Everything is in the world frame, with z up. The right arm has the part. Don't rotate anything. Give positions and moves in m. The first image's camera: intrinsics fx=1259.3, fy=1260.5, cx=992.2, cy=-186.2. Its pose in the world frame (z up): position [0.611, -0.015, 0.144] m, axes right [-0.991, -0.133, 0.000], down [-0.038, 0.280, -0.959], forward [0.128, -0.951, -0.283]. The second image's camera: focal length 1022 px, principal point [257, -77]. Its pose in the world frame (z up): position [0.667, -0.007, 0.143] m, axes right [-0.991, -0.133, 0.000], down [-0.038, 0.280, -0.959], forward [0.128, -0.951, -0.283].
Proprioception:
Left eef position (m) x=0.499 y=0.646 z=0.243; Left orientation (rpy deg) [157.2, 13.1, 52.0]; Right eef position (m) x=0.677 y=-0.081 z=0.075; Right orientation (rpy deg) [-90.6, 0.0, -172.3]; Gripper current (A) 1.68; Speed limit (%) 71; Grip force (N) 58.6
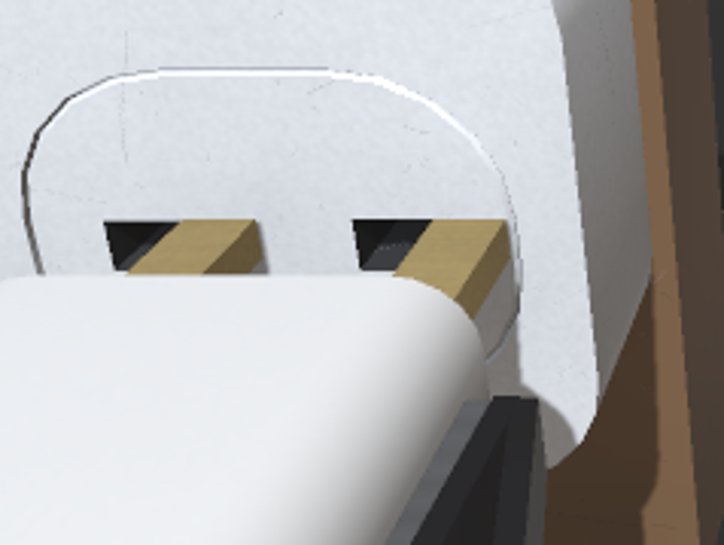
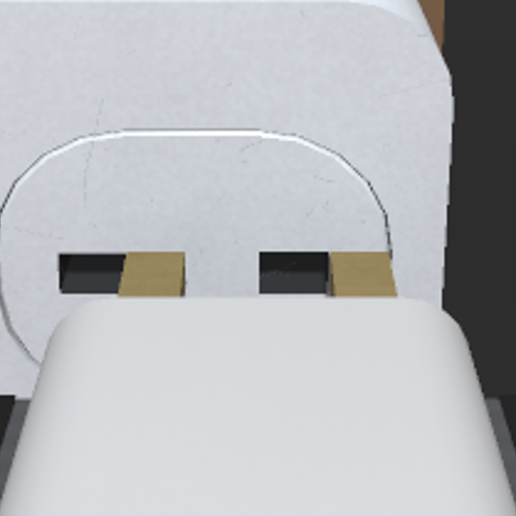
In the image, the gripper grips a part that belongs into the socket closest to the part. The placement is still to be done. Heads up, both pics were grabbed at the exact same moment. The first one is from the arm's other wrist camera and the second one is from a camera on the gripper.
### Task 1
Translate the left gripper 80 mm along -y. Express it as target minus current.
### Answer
x=0.000 y=-0.080 z=0.000
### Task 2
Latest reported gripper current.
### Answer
1.68 A
